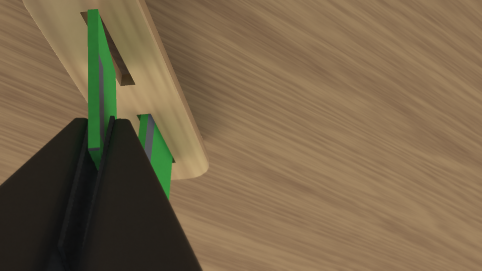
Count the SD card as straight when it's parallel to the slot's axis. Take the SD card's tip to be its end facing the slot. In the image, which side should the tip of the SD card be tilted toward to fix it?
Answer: Right

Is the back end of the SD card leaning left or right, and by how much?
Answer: Right, 8.8°

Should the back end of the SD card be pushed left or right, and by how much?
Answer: Left, 8.8°

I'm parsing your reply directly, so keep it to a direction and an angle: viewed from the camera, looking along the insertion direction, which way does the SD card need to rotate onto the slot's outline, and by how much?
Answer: counterclockwise 11.5°

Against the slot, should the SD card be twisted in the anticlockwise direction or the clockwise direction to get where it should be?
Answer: anticlockwise

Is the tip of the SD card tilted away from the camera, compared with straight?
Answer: No

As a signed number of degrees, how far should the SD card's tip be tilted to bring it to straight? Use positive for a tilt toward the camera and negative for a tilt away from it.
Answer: -4.0°

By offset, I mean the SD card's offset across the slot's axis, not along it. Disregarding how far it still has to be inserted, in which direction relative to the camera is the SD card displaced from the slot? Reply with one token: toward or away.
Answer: toward

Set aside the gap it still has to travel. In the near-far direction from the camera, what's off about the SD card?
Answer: It's too near the camera.

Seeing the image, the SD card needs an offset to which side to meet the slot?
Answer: The right

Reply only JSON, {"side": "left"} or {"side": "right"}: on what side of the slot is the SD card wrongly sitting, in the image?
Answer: {"side": "left"}
